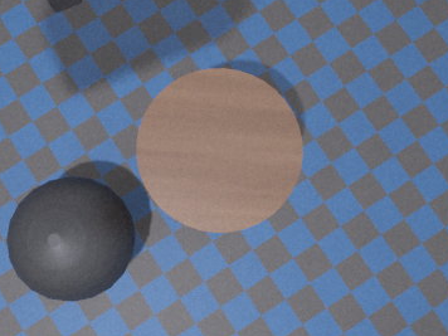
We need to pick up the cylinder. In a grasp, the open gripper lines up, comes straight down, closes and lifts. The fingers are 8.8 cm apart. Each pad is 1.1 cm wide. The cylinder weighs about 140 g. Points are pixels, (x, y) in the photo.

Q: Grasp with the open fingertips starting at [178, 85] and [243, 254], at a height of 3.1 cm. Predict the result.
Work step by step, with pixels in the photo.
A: Way in: clear.
The fingers overlap it by 4.6 cm from their tips.
Width at the pads: 6.0 cm
Once gripped, the pads press on it head-on.
Weight: about 140 g
Center of mass: [211, 164], 0.1 cm horizontally from the middle of where it's gripped
The pads can hold that.
Answer: It's held firmly, and lifts cleanly.
